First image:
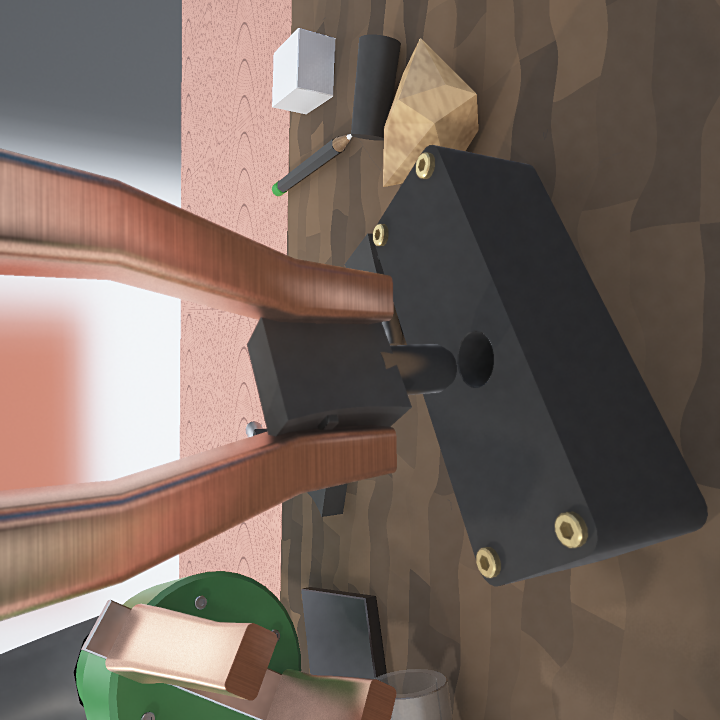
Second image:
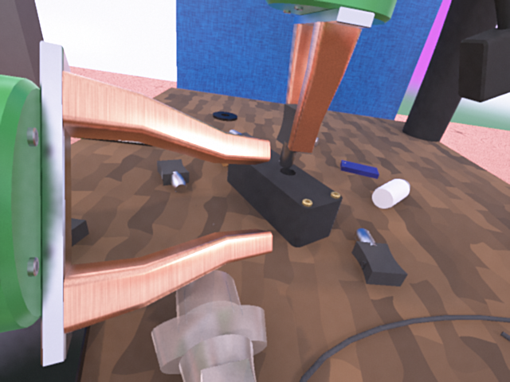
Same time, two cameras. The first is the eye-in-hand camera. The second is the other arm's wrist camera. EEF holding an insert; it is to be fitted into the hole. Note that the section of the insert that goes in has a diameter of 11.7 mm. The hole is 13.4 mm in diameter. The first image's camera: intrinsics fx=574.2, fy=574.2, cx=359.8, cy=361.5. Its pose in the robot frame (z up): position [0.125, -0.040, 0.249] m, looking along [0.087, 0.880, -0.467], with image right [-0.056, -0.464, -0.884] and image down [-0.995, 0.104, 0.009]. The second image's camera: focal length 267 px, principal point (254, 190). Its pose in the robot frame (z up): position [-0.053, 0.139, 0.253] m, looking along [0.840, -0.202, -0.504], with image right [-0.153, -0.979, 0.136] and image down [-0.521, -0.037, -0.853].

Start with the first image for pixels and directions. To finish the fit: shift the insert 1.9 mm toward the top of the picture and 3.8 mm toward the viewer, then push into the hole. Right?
Not yet. Tilt the insert's back end 2° toward the top of the picture and 2° away from the viewer, pivoting on its tip. Then make that move, and guide it straight in.
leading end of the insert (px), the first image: (445, 367)
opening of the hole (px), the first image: (474, 359)
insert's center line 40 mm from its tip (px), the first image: (292, 377)
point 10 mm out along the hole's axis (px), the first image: (440, 359)
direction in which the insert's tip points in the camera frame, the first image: [0.87, -0.05, 0.50]
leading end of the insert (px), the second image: (285, 165)
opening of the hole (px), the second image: (287, 171)
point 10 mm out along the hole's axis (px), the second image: (290, 160)
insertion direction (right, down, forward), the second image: [-0.14, 0.85, 0.50]
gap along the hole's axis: 6.0 mm
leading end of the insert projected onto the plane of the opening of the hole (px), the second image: (283, 172)
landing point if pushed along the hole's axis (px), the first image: (465, 367)
